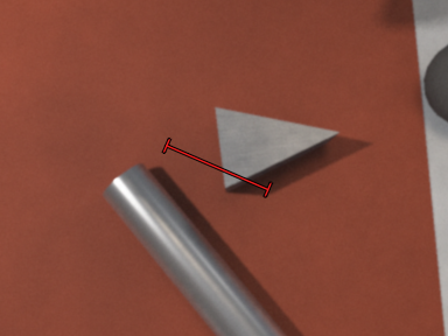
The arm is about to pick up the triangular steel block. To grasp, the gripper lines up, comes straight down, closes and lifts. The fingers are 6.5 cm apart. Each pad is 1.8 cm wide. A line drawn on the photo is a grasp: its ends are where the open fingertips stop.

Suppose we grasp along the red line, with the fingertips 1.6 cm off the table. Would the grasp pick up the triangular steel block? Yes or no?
No
